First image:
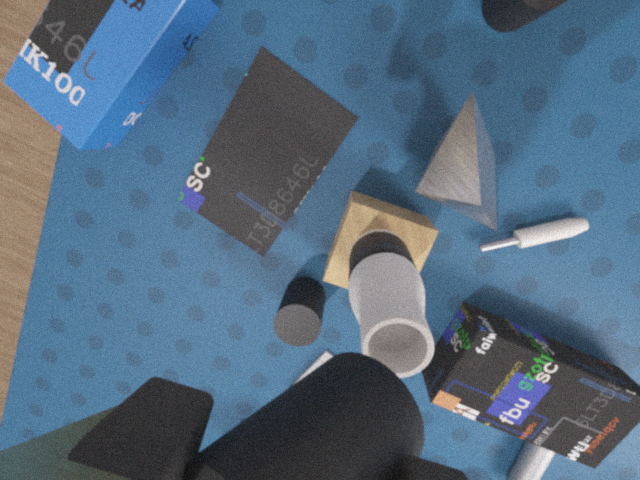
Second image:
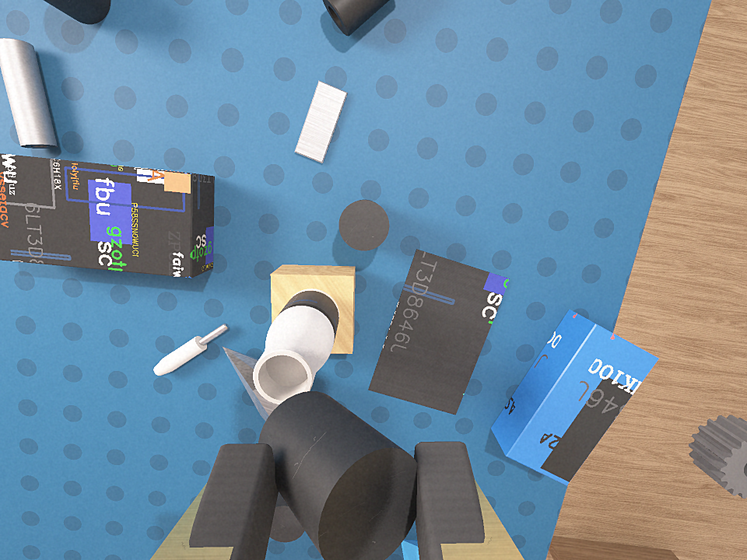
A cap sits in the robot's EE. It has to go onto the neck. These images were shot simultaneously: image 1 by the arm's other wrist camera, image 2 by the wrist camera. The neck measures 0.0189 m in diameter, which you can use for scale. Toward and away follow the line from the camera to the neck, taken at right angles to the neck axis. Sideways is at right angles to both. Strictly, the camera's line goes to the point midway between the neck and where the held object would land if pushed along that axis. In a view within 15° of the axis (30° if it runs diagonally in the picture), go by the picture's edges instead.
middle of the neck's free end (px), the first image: (397, 349)
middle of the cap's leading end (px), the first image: (366, 409)
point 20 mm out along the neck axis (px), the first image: (409, 407)
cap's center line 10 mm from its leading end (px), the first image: (335, 442)
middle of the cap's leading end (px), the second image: (302, 435)
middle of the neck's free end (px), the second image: (283, 378)
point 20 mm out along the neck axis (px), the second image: (267, 412)
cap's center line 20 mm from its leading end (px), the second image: (342, 476)
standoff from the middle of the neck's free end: 27.0 mm
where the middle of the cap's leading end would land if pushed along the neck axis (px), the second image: (316, 384)
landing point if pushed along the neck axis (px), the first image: (362, 329)
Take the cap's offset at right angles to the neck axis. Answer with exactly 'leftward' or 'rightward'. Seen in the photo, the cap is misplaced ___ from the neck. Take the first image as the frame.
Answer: leftward
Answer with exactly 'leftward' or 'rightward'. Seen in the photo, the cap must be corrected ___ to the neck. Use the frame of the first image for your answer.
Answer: rightward
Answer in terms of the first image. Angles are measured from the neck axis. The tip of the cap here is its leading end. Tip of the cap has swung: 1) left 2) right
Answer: 2
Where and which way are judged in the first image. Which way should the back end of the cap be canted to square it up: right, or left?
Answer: It should be canted right.
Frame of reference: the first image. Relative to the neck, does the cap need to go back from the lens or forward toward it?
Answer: Back from the lens, 6.7 mm.
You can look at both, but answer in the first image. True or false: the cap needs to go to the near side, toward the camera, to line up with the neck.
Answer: False
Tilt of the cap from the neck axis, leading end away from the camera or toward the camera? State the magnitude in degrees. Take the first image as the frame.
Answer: away, 12 deg
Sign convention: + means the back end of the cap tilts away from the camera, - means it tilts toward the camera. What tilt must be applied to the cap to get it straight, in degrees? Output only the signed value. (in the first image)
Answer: +12
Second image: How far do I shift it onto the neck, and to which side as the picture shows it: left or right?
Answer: 10.6 mm to the left
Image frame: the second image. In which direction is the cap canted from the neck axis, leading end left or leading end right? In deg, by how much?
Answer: left, 29 deg
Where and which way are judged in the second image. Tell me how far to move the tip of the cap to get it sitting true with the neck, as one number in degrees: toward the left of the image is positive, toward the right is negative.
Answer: -29°
